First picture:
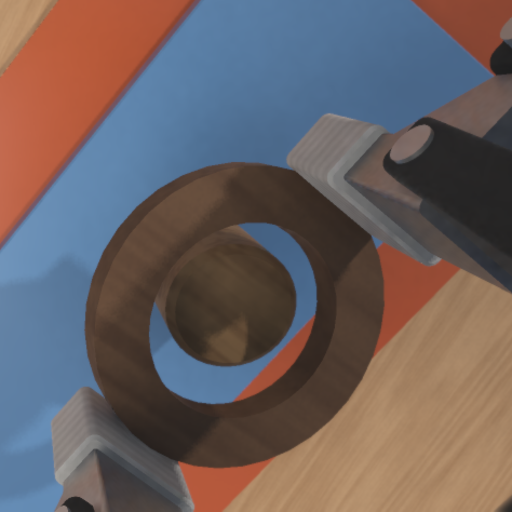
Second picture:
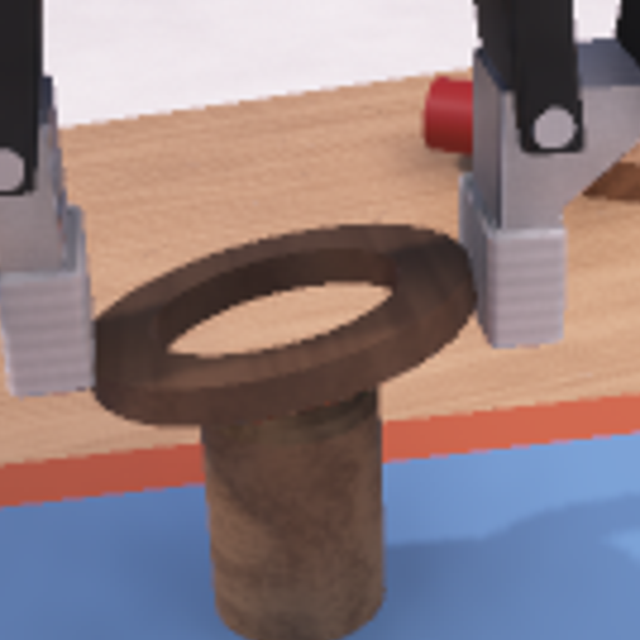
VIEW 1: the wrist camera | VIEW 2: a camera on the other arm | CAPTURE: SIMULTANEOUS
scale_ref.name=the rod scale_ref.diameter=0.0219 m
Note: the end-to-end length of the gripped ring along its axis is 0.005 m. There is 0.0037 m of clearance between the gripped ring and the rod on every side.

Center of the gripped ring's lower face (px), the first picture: [229, 312]
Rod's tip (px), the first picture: [233, 309]
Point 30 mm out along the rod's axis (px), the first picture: [304, 400]
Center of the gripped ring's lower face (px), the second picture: [286, 335]
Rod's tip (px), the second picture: [289, 388]
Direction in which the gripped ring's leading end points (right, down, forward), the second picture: [0.18, 0.92, 0.35]
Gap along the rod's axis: 10.1 mm
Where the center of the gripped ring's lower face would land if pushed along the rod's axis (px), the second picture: [290, 410]
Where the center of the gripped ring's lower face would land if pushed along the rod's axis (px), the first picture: [211, 289]
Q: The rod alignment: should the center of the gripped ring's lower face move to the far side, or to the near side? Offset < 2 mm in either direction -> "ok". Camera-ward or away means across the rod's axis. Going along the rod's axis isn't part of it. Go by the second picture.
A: Far side
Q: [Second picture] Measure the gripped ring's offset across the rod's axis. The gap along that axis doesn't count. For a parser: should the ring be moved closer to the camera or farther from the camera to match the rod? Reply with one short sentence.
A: It should be moved farther from the camera.
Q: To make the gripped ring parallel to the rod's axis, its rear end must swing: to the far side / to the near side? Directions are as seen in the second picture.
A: Near side
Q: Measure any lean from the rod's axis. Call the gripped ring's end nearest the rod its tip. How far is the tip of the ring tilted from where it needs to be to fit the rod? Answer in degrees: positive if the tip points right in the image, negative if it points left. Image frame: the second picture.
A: +10°
